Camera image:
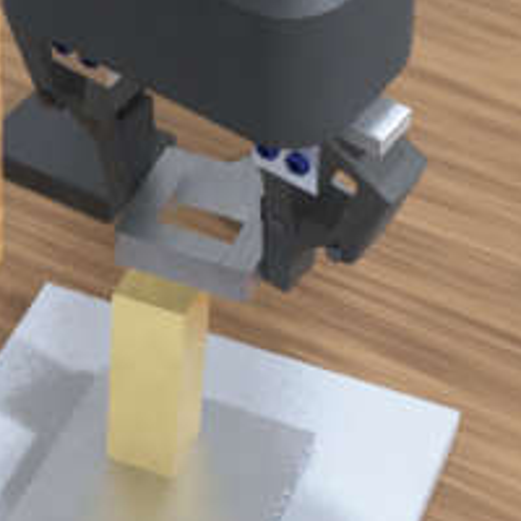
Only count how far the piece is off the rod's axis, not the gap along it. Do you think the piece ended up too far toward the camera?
Yes
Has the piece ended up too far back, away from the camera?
No
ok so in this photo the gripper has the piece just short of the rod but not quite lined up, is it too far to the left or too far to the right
too far to the right
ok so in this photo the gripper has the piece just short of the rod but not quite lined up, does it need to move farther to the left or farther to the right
farther to the left
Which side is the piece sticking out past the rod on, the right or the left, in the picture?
right
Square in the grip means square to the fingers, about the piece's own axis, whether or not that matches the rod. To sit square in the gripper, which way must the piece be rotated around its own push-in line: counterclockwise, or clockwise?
It must be rotated clockwise, by 15 degrees.
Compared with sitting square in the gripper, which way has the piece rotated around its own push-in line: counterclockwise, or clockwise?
It has rotated counterclockwise, by 15 degrees.
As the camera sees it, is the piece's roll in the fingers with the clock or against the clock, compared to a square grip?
against the clock
